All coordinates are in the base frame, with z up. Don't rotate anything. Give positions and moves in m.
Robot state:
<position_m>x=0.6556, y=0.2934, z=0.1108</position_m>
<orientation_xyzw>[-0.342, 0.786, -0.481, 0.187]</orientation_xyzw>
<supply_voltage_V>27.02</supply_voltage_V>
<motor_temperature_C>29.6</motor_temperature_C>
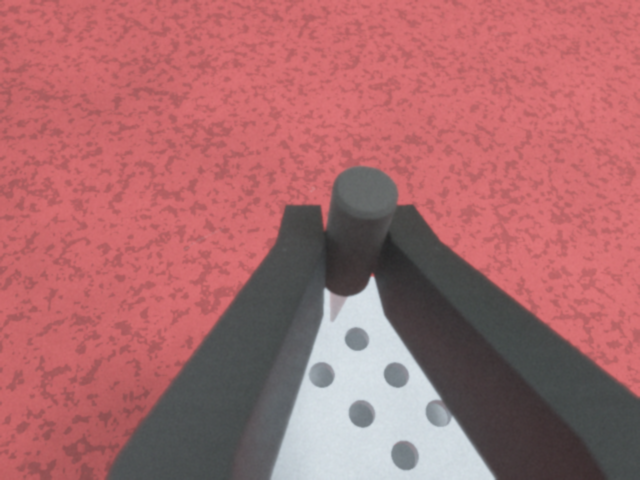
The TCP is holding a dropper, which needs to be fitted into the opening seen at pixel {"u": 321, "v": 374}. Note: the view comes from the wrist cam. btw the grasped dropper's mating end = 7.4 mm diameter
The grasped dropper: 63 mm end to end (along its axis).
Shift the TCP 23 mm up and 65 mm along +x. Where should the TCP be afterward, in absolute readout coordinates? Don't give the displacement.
x=0.7206, y=0.2934, z=0.1338
